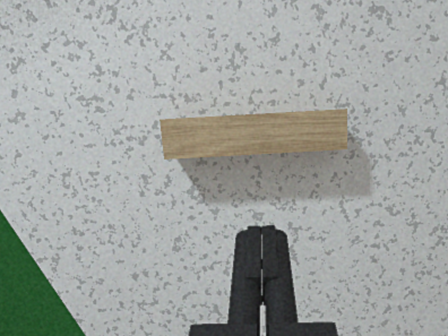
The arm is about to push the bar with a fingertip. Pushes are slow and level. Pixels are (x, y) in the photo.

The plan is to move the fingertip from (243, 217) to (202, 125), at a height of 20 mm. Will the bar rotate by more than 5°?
Yes.
